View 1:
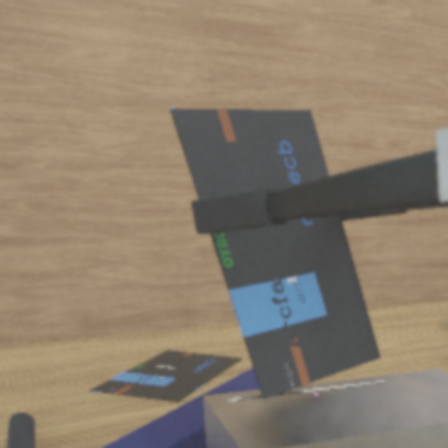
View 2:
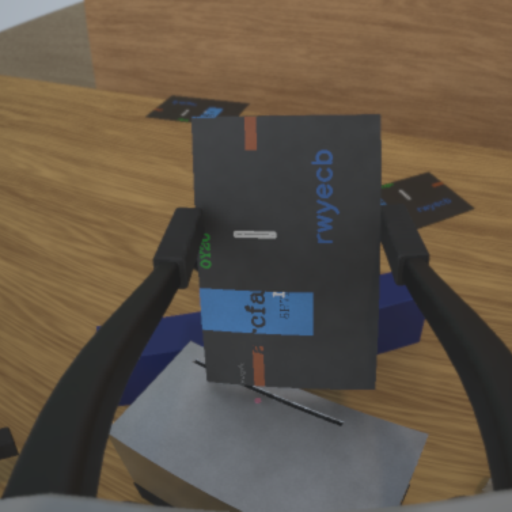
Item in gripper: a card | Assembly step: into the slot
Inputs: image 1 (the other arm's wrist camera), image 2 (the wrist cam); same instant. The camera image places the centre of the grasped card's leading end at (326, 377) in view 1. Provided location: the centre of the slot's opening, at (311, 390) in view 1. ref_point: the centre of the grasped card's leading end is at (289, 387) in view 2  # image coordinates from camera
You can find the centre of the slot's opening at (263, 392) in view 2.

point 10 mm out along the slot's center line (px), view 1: (311, 361)
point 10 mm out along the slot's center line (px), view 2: (262, 374)
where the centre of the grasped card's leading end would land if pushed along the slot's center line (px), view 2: (289, 391)
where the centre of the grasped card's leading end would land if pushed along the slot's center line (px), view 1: (326, 384)

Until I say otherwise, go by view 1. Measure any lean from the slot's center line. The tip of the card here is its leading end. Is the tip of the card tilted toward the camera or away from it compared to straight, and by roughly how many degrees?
Toward the camera, 15°

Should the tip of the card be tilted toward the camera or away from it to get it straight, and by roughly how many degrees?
Away from the camera, 15°

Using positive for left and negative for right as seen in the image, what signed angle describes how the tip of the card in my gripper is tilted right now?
-17°

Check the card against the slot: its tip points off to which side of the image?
Right

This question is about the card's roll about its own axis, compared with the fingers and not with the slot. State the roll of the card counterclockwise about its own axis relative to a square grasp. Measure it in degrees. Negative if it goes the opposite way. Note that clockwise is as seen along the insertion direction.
-7

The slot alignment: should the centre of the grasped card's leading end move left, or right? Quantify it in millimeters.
5.1 mm left

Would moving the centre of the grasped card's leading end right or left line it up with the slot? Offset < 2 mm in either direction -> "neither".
left

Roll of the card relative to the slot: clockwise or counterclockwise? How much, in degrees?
21° counterclockwise

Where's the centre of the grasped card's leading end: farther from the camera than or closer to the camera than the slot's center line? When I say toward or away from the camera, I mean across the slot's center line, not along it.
farther
